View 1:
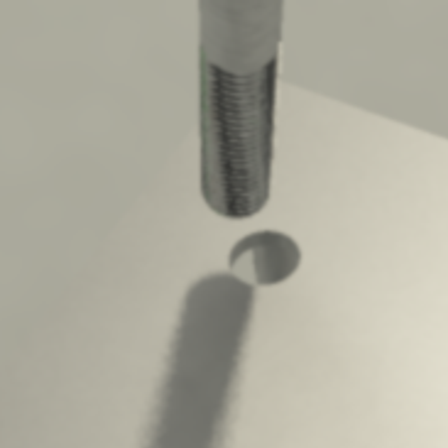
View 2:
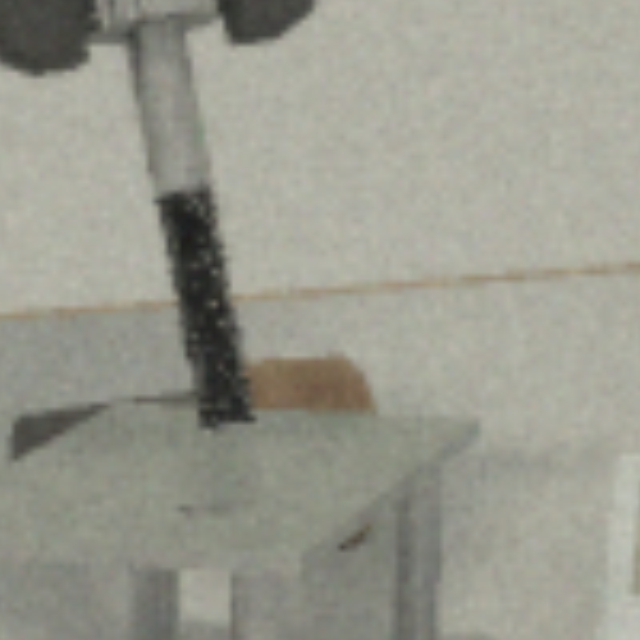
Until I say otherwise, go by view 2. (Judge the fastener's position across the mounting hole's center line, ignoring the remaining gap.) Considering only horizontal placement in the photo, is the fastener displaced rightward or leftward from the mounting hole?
It's displaced rightward.
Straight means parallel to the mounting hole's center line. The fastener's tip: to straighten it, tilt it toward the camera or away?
Away, by 15°.
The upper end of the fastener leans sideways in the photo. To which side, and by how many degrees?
Left, 11°
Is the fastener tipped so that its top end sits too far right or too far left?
left
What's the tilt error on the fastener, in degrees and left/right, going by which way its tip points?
11° right
